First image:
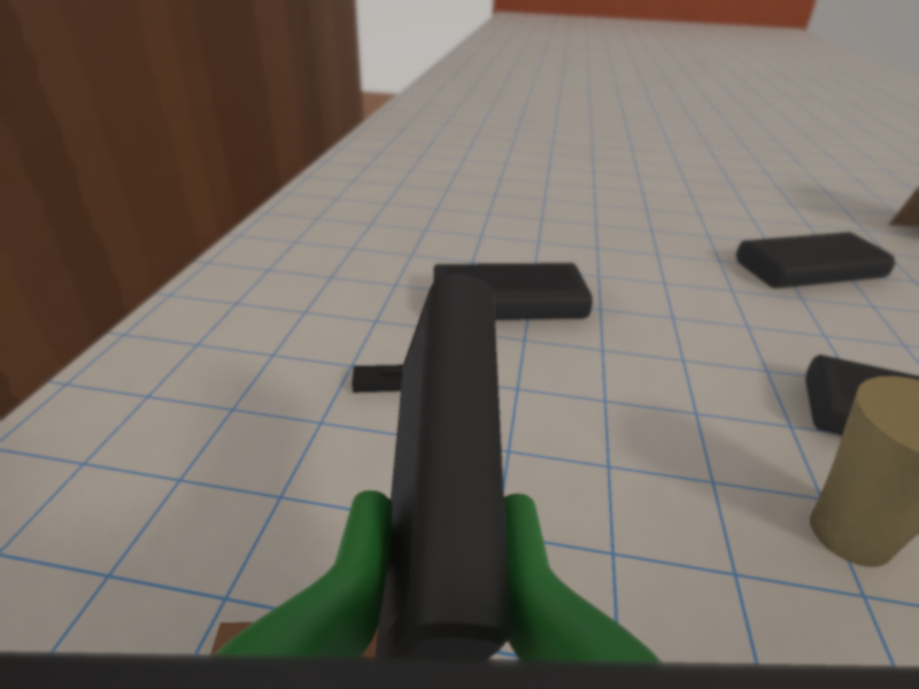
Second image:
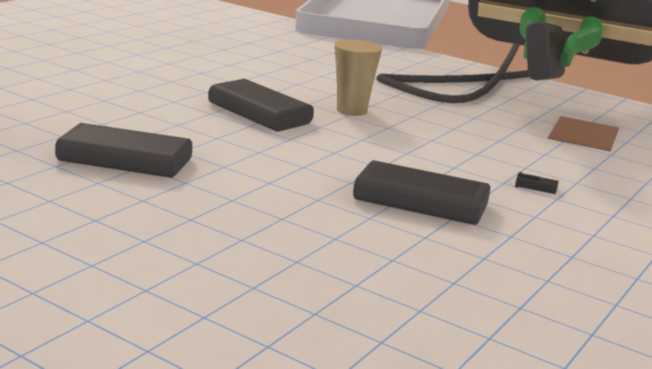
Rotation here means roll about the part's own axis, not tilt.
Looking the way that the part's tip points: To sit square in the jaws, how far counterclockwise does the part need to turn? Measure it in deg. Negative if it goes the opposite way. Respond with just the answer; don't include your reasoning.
+15
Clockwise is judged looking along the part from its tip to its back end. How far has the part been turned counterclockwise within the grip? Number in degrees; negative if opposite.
+15
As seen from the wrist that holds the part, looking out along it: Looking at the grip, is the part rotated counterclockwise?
No
